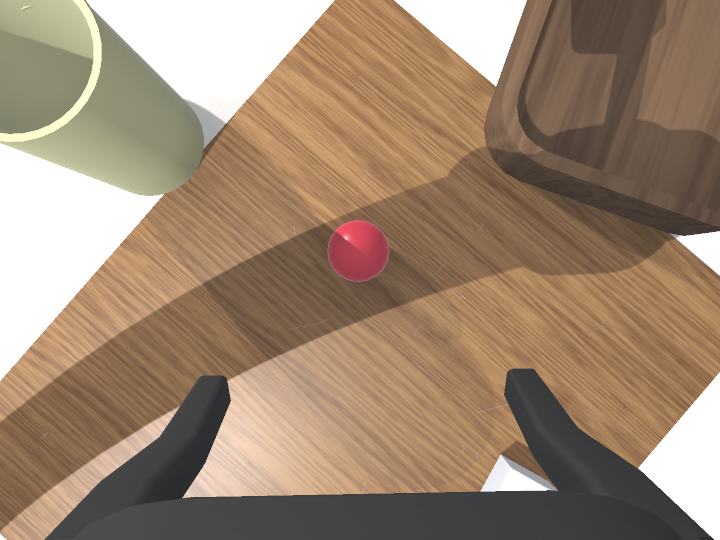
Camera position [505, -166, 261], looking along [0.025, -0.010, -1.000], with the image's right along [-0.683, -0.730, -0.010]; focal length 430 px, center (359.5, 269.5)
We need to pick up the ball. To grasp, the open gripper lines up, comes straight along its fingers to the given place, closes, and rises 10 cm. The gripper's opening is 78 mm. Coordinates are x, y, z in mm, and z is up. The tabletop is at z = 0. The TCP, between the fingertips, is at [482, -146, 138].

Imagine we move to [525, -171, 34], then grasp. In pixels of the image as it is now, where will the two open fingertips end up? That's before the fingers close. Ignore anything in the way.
[272, 247] and [420, 244]

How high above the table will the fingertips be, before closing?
34 mm

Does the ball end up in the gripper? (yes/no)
no
